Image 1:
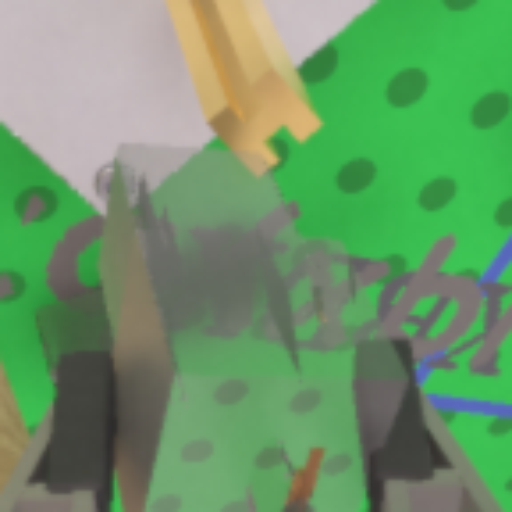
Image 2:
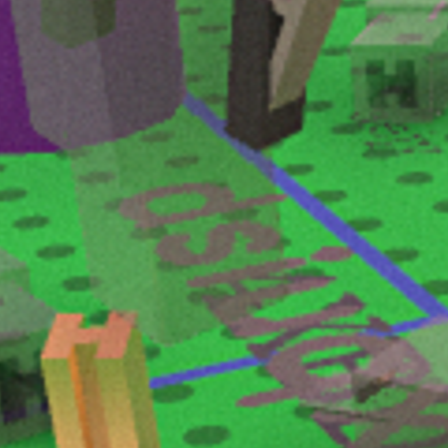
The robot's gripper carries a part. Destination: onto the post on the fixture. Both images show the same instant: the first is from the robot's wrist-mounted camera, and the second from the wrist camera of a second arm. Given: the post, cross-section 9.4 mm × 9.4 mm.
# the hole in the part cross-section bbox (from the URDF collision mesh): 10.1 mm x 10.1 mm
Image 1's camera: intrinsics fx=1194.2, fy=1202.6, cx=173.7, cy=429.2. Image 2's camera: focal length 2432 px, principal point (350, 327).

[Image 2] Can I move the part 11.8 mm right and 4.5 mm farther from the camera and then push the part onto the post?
No. That move goes the wrong way. Swing the part's tail end 4° closer to the camera, pivoting on its leading end. Turn it 40° clockwise, as seen from its tail end. Shift the part 11.8 mm left and 4.5 mm farther from the camera. Then push it straight on.
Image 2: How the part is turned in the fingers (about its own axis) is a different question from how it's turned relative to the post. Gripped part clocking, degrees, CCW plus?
-14°
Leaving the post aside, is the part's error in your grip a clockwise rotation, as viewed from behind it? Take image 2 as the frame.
Yes
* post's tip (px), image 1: (264, 123)
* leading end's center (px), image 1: (179, 213)
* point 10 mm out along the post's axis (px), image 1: (282, 167)
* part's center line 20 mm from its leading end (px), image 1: (215, 324)
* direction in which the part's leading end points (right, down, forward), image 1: [-0.18, -0.67, 0.72]
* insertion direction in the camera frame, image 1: [-0.13, -0.65, 0.75]
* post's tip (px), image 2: (89, 335)
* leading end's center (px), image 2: (190, 296)
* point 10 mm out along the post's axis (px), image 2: (75, 259)
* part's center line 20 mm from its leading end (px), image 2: (166, 131)
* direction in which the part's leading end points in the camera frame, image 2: [0.09, 0.87, 0.49]
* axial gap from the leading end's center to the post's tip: 5.5 mm
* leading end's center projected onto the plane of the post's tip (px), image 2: (196, 338)
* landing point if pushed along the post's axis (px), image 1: (173, 188)
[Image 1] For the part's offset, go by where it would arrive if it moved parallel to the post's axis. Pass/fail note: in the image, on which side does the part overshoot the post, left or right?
Left
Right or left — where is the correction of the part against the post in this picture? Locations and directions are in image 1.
Right
